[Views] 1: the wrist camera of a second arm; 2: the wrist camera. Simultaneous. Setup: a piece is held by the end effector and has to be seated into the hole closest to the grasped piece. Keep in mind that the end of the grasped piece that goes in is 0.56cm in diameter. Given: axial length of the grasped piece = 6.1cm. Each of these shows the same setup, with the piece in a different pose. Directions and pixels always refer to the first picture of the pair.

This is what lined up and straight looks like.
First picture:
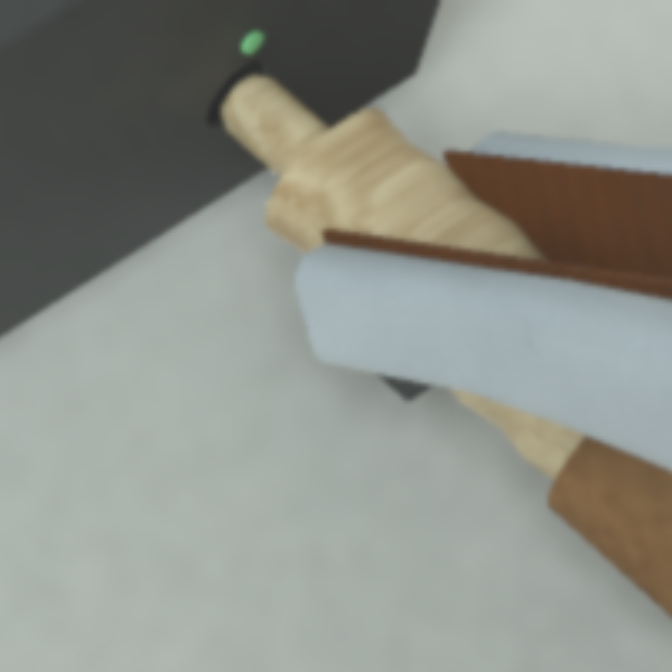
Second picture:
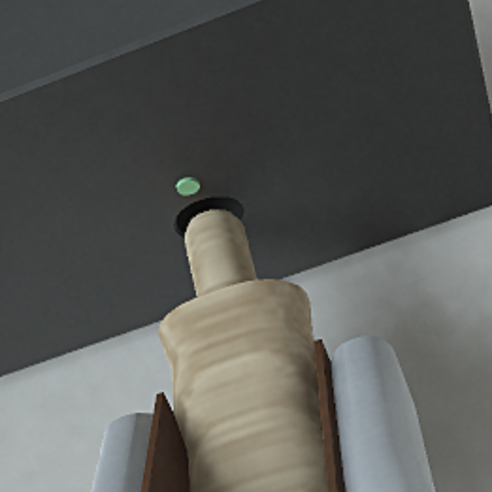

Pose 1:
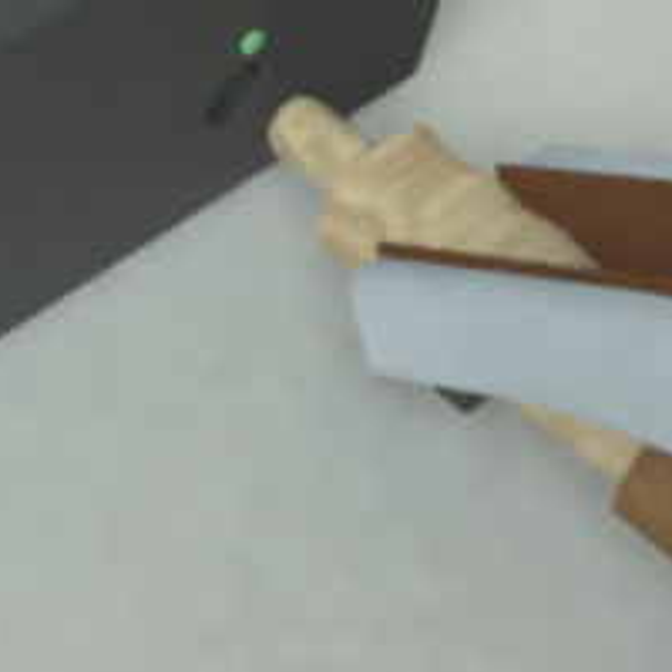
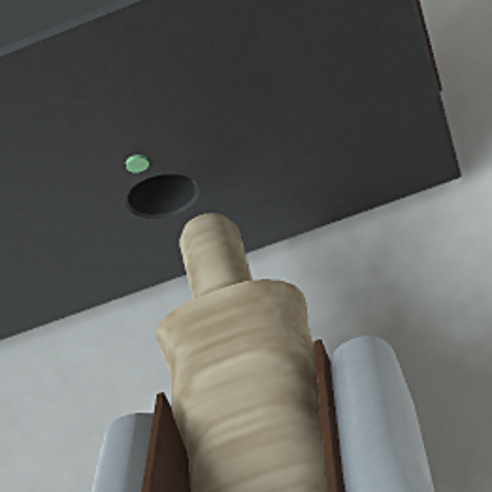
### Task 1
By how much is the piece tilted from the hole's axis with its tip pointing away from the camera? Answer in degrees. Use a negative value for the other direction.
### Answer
0

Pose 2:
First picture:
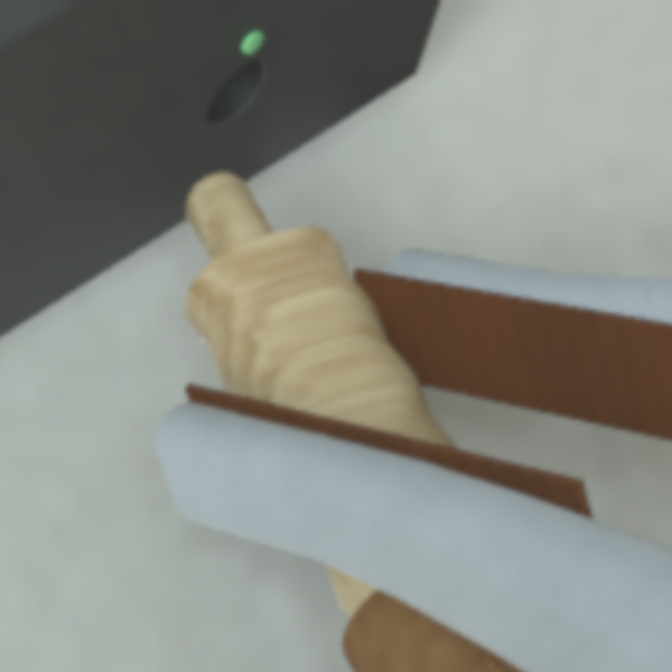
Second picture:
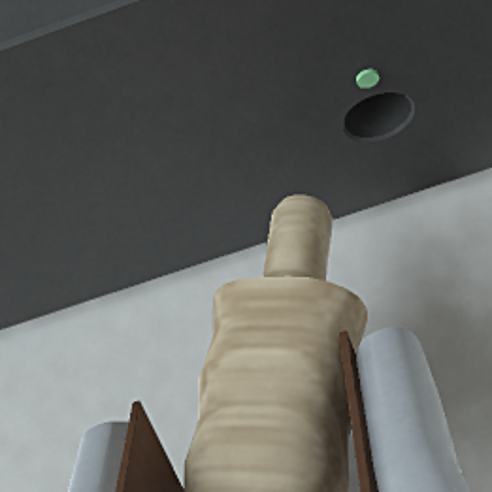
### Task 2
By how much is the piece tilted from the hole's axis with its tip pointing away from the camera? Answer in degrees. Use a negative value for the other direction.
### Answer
+15
